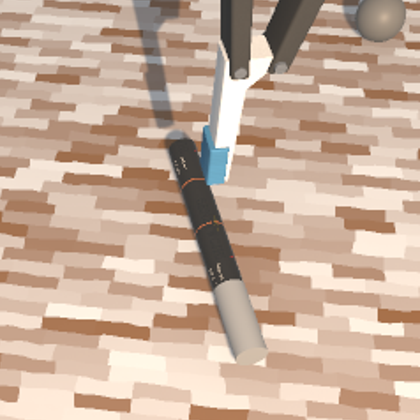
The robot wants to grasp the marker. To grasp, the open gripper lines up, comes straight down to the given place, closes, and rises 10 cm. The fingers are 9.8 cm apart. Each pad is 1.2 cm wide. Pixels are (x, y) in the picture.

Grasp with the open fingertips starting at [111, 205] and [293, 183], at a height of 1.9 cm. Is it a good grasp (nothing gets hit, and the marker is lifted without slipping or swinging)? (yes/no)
no
